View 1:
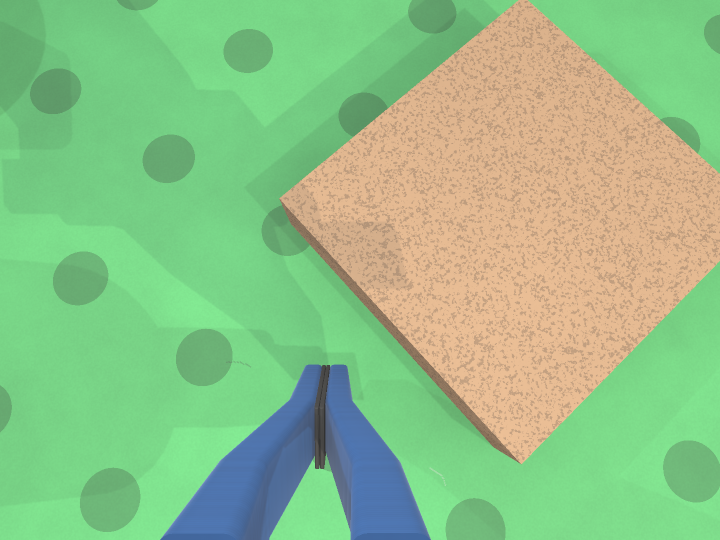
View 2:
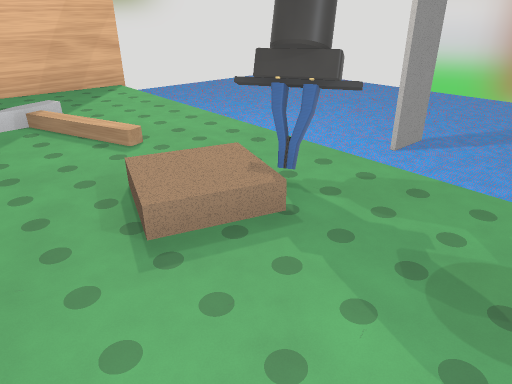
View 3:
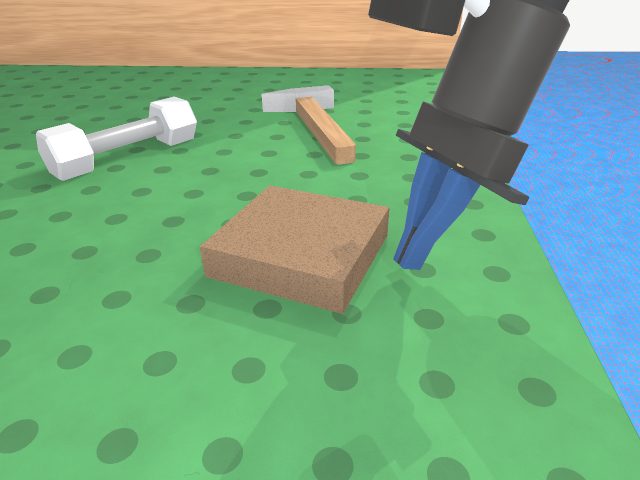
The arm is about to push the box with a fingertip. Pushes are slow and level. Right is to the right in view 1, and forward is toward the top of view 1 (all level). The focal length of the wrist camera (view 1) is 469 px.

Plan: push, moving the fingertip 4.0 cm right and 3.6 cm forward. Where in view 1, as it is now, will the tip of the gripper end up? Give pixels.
(437, 287)

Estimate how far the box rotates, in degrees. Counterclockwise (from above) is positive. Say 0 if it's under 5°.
0
